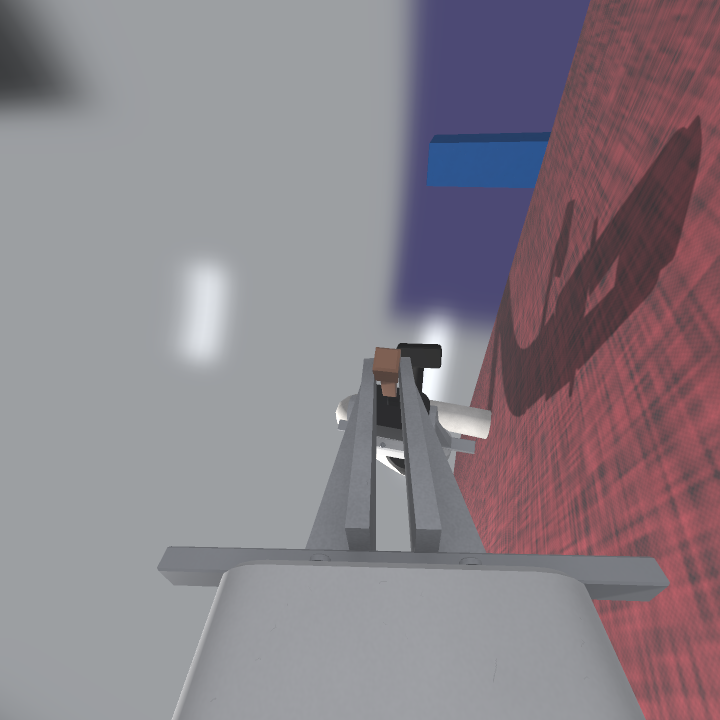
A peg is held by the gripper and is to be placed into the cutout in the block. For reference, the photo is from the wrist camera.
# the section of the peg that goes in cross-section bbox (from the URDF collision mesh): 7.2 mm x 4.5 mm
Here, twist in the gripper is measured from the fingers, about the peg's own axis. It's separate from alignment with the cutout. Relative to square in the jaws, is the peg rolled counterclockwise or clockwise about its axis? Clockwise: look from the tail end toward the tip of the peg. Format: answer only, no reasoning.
Clockwise
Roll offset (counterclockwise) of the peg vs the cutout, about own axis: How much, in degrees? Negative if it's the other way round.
2.3
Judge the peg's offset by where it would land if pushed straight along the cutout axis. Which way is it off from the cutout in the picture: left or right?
Left
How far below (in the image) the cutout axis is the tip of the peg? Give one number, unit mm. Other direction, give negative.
2.8
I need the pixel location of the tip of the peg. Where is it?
[389, 392]
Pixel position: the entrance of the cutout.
[393, 401]
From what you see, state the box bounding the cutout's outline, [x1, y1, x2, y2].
[386, 396, 400, 406]
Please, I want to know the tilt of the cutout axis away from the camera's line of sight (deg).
14.9 degrees
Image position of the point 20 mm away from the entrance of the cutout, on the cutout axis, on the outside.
[392, 392]
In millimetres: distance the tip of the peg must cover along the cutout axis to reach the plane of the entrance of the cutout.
Hard to tell when looking along the axis: roughly 18 to 39 mm. A side view would help.
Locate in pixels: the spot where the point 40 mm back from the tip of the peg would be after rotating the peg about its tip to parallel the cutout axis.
[387, 365]
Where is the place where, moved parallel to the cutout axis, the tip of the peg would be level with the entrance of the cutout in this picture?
[391, 406]
